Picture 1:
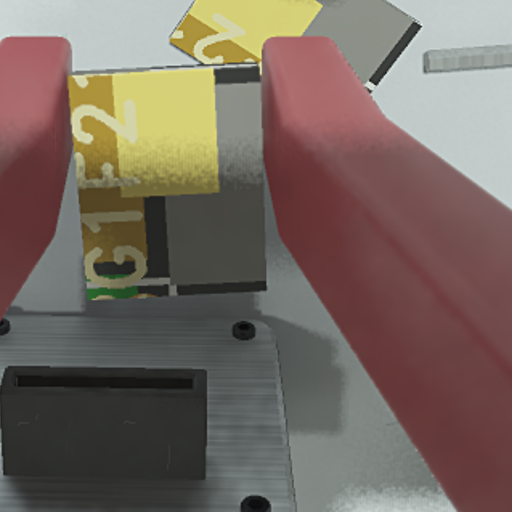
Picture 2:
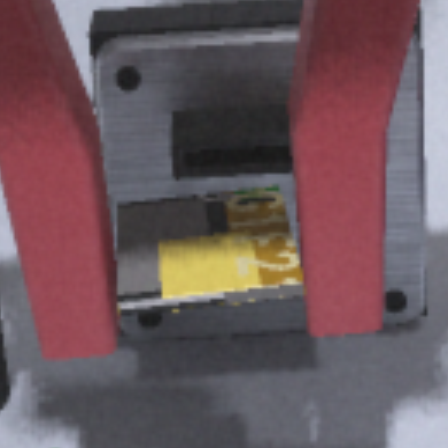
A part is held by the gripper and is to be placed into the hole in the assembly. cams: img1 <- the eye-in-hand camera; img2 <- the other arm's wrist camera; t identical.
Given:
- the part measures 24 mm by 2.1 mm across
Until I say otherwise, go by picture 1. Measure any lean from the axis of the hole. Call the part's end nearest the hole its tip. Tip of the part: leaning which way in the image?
Right

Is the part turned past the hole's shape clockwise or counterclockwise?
counterclockwise

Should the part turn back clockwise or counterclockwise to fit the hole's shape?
clockwise

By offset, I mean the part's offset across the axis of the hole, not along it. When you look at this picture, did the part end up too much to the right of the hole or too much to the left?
right

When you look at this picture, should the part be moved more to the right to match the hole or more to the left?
left

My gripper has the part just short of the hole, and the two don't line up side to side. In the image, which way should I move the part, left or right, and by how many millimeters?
Left, 10 mm

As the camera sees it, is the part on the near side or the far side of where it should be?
the far side
